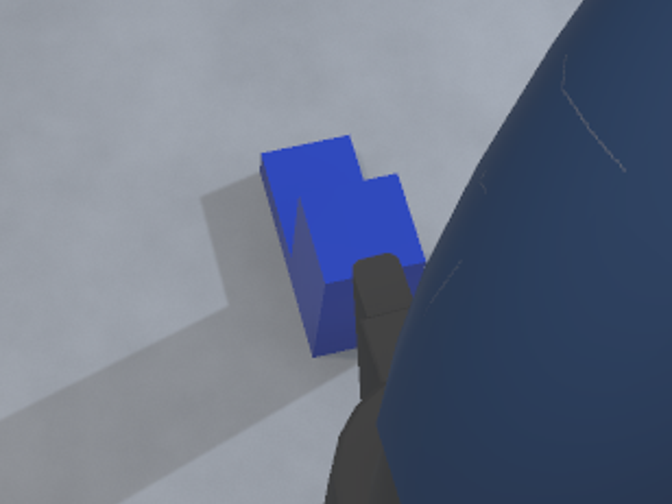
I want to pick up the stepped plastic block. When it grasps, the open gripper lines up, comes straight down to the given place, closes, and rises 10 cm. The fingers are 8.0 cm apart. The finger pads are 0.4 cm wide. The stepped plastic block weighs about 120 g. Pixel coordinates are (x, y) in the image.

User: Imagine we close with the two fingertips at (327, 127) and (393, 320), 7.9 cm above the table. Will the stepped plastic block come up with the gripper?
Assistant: No.
